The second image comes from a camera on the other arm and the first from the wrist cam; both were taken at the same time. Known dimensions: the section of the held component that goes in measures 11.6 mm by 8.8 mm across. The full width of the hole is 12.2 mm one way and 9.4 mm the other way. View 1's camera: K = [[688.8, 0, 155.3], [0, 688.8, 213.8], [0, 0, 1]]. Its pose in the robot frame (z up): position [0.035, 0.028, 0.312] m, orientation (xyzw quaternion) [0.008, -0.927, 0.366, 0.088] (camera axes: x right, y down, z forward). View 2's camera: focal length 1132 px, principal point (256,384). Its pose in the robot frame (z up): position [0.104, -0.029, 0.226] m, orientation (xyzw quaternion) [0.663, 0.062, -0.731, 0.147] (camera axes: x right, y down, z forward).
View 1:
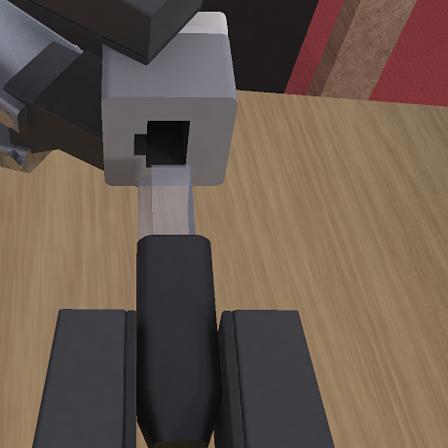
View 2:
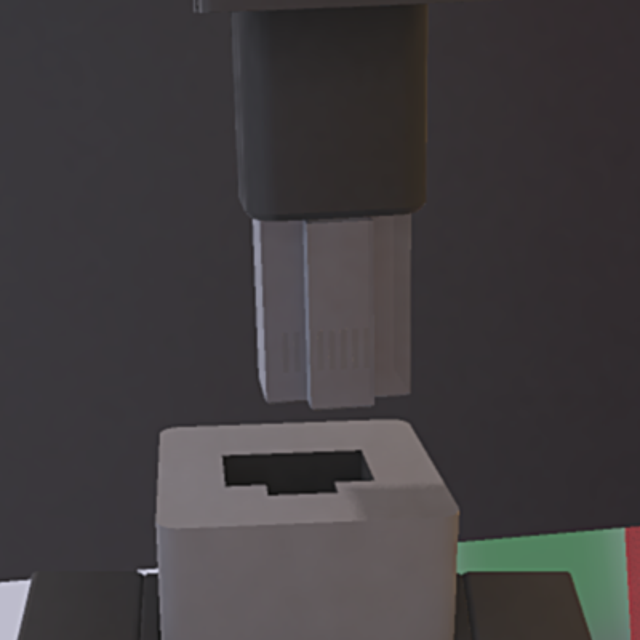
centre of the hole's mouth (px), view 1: (167,144)
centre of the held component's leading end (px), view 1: (170,186)
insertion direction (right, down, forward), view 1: [-0.03, -0.81, 0.59]
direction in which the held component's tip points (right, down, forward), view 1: [-0.01, -0.79, 0.61]
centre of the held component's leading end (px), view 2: (332,387)
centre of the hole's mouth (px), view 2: (296,467)
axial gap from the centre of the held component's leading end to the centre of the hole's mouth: 7 mm
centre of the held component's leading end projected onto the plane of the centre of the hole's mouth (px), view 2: (332,464)
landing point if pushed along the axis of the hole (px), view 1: (168,156)

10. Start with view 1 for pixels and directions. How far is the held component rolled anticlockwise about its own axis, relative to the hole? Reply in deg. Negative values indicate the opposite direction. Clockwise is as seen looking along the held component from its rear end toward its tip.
1

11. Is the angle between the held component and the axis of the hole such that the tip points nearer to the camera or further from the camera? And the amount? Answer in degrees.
1° further

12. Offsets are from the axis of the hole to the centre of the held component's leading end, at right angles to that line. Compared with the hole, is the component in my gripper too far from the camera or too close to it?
It's too far from the camera.

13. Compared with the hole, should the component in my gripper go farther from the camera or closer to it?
It should go closer to the camera.

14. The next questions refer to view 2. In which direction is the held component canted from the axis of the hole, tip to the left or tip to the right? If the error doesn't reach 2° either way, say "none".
none

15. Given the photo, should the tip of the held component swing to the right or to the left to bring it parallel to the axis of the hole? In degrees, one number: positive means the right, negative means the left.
-1
